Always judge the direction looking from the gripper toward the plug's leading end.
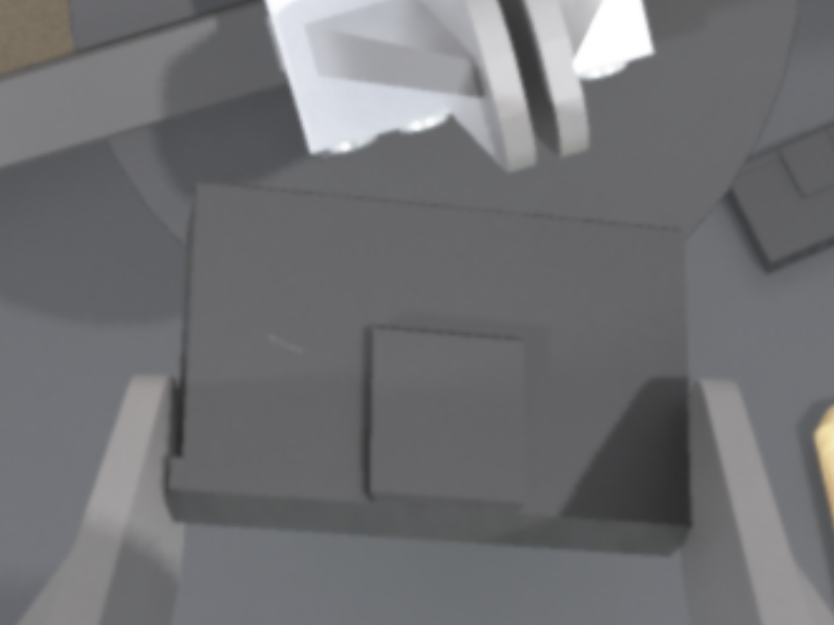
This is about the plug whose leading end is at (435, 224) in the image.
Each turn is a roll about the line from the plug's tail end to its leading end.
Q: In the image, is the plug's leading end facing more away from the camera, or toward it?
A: Away
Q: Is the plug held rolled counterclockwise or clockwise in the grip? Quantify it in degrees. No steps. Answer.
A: Clockwise, 12°
